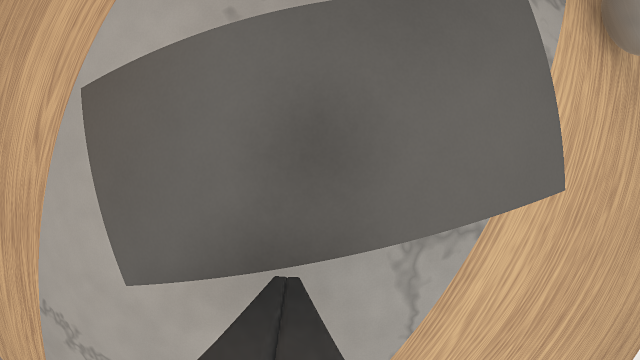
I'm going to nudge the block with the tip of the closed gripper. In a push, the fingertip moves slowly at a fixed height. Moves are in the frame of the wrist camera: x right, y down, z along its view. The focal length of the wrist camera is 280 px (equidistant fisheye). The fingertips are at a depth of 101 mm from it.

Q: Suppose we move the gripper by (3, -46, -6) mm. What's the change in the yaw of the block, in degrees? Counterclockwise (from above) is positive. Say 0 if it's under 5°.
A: -14
